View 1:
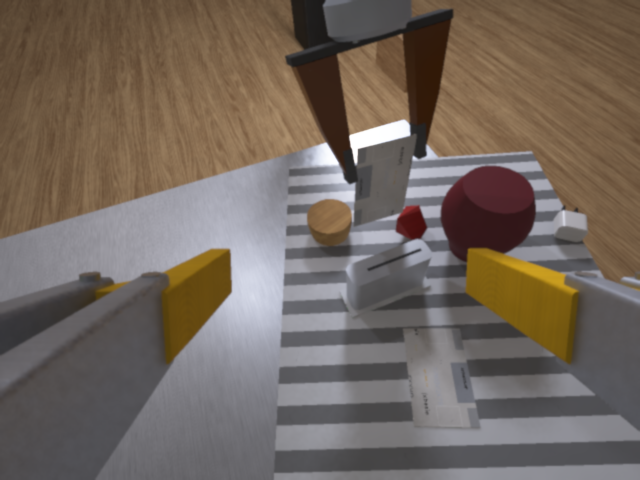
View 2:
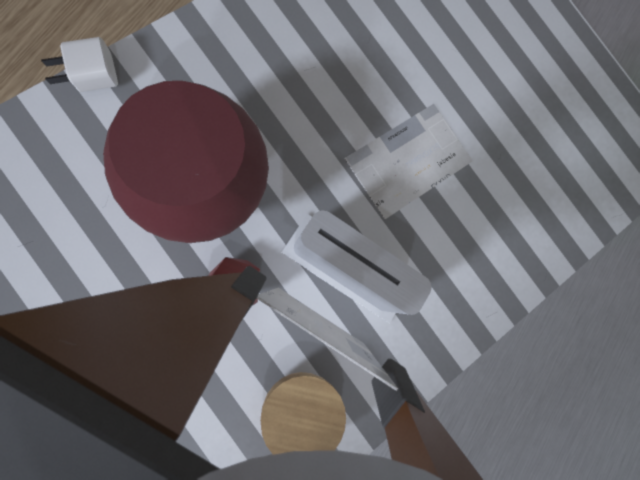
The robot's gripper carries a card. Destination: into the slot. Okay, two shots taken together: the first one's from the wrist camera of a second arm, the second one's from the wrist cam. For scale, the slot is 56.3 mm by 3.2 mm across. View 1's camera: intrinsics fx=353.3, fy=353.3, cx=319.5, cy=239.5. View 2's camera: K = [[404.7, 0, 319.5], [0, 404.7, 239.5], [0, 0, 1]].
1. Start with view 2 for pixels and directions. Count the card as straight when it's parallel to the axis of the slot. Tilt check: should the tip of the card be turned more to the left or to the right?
left
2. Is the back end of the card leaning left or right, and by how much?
Left, 7°
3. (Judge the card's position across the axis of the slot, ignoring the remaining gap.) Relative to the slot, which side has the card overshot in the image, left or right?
Left
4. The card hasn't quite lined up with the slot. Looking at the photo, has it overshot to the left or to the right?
It has overshot to the left.
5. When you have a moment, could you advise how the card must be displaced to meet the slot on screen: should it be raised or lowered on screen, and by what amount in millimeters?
Raised, 32.8 mm
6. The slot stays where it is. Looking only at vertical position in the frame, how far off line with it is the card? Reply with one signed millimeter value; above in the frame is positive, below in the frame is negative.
-32.8 mm
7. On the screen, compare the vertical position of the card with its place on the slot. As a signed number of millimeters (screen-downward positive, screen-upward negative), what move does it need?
-32.8 mm
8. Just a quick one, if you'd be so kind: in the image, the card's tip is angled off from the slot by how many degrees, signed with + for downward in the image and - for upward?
-3°
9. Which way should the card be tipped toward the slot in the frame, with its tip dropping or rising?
dropping
